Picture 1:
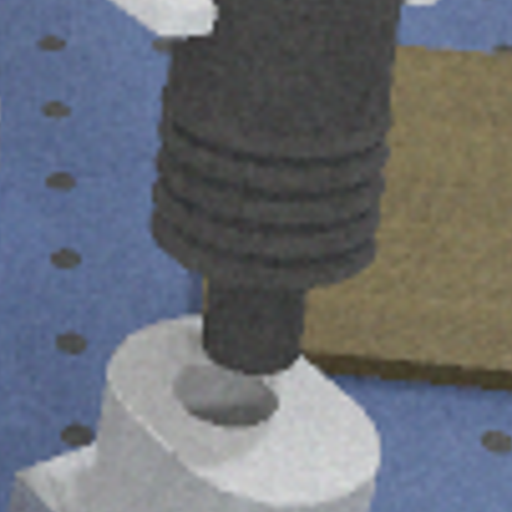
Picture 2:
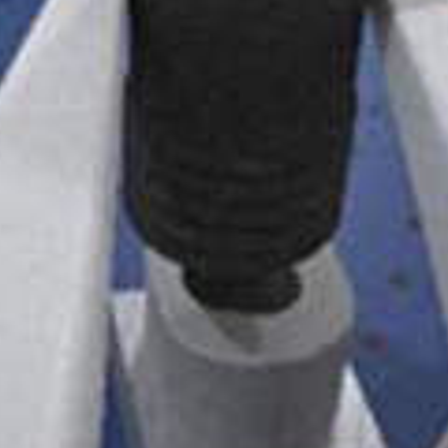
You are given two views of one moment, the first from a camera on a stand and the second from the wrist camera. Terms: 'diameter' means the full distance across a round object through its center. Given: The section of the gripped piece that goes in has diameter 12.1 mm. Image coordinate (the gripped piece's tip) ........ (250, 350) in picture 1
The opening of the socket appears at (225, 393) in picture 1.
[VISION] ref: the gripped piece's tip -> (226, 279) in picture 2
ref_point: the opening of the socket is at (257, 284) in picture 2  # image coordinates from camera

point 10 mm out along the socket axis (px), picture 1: (238, 326)
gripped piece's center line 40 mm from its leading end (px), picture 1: (282, 50)
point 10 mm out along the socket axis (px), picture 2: (262, 228)
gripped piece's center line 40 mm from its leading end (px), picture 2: (244, 45)
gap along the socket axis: 3 mm
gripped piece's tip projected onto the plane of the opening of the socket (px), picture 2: (225, 297)
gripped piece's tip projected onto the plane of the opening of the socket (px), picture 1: (246, 372)
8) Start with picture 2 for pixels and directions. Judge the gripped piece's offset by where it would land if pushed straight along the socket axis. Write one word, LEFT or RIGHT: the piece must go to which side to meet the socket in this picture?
RIGHT
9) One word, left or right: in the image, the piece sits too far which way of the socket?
left
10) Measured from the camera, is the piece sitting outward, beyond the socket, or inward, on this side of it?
Inward
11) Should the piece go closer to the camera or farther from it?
Farther
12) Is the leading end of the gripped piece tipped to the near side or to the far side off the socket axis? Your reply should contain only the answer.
far side
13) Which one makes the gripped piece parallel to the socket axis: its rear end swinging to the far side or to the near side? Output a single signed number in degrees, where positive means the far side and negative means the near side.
8
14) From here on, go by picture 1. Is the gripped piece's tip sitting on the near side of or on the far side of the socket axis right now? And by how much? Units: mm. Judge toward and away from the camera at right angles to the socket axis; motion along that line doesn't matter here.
far side, 5 mm
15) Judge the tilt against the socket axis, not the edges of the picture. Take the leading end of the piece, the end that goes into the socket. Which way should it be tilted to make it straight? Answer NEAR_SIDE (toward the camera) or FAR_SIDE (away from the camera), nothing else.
FAR_SIDE
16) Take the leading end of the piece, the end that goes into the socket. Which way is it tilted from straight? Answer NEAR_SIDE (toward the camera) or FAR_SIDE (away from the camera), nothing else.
NEAR_SIDE
